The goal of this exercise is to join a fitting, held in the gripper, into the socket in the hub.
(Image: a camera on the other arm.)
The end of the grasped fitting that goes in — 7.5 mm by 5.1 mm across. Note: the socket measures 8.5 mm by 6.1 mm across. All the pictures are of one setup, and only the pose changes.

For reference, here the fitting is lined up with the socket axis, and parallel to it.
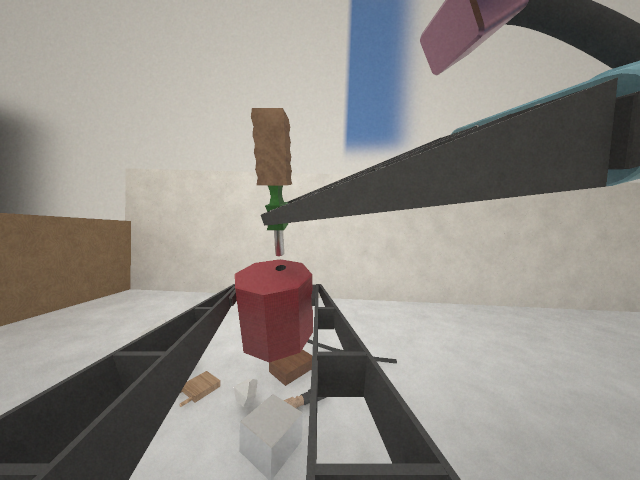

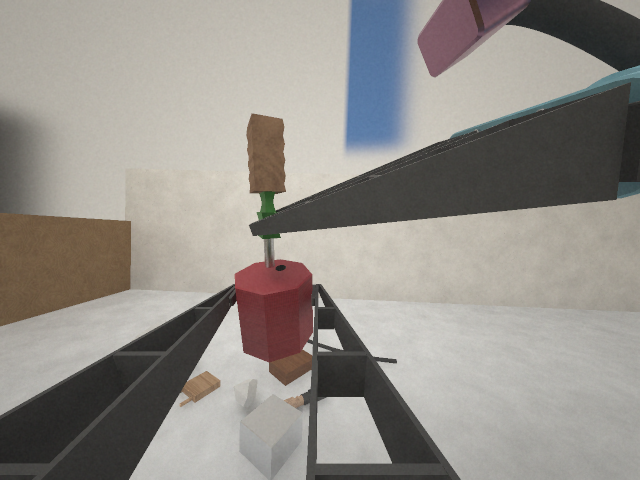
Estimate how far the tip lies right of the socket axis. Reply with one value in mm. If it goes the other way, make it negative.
-5.9

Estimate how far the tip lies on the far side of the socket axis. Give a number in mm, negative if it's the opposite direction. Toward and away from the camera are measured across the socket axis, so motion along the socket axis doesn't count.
-8.3
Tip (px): [269, 266]
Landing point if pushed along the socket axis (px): [270, 274]
